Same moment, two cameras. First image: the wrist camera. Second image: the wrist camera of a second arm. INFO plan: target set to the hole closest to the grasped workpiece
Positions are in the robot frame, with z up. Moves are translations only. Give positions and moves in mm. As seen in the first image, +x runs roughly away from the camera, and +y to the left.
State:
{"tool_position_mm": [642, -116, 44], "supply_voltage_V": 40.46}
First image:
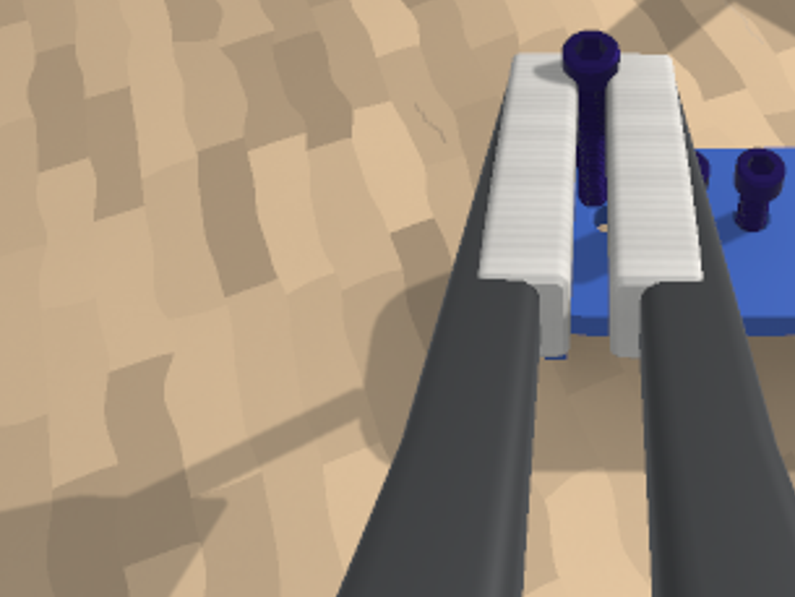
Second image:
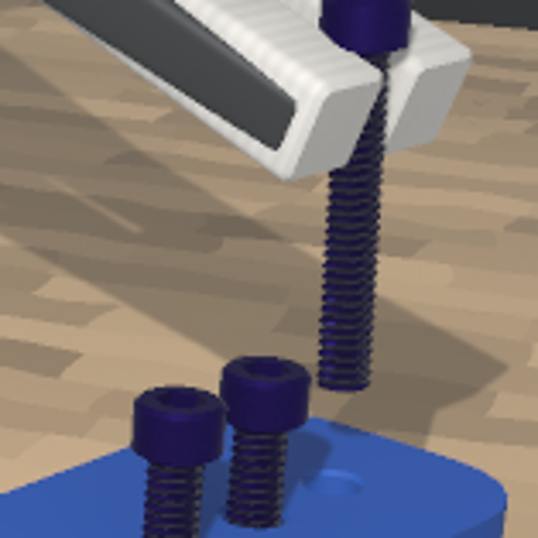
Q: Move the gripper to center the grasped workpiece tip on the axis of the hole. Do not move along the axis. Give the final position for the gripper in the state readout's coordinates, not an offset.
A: [643, -118, 44]
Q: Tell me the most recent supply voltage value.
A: 40.46 V
